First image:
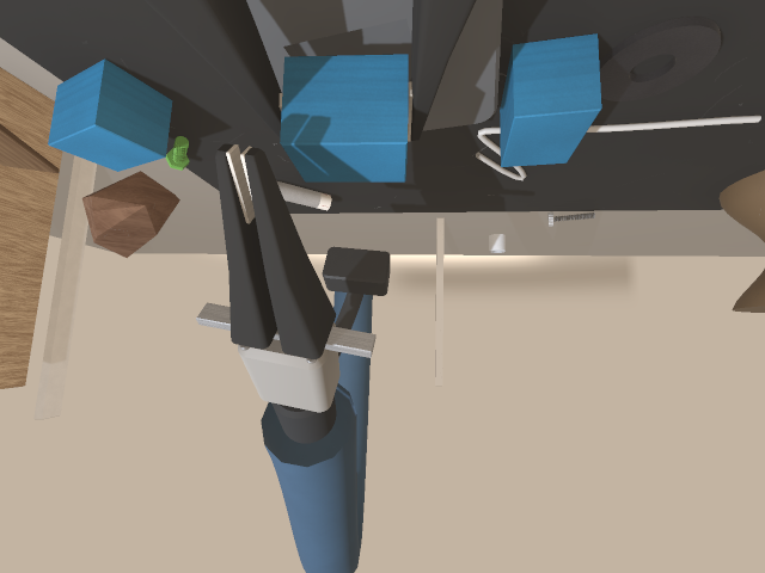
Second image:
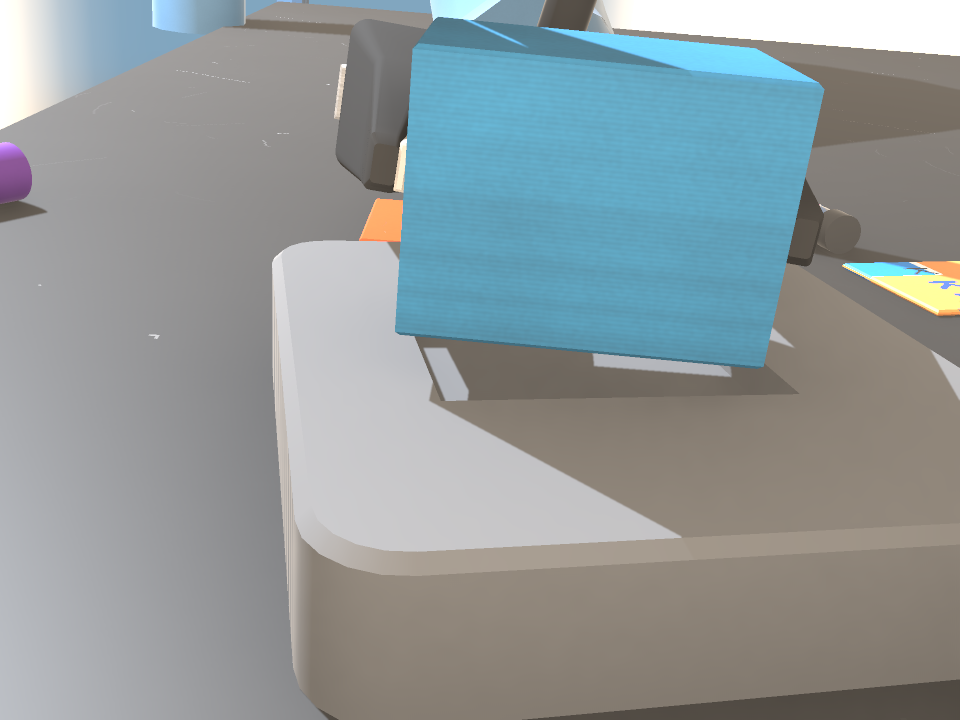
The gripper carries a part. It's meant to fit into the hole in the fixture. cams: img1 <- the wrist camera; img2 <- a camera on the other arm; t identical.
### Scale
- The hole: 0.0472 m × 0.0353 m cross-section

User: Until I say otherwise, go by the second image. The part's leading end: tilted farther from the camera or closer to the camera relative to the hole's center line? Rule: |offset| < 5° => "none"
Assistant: none

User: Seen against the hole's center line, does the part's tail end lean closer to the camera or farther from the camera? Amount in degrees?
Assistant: Closer, 0.9°

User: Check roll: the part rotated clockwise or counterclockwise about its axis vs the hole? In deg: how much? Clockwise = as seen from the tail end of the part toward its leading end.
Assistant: Clockwise, 13.6°

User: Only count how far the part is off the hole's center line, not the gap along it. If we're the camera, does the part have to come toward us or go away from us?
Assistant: away from us

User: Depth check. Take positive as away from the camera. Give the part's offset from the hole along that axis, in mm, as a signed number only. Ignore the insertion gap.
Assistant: -1.9

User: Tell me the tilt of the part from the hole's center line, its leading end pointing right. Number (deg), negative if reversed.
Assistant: -0.9
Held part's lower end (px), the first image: (352, 85)
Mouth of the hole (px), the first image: (358, 69)
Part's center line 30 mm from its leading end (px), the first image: (350, 155)
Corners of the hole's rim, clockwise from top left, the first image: (283, 46), (406, 18), (424, 88), (324, 105)
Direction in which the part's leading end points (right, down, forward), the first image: [0.02, -0.99, 0.12]
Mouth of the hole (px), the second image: (585, 343)
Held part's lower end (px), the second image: (571, 306)
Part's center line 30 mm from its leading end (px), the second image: (602, 80)
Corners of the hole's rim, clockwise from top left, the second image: (399, 300), (692, 301), (800, 394), (440, 401)
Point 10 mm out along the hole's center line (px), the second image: (593, 275)
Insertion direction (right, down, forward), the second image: [-0.08, 0.92, 0.38]
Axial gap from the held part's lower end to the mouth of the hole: 5.9 mm
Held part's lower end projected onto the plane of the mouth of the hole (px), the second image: (566, 346)
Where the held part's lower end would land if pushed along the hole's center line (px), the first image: (352, 72)

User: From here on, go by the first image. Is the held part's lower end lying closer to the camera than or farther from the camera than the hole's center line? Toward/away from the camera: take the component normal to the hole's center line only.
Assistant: Farther

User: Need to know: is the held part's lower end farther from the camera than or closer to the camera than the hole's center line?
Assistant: Farther

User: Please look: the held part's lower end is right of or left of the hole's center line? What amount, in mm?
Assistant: Left, 2.4 mm

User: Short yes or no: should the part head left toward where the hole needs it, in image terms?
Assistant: No
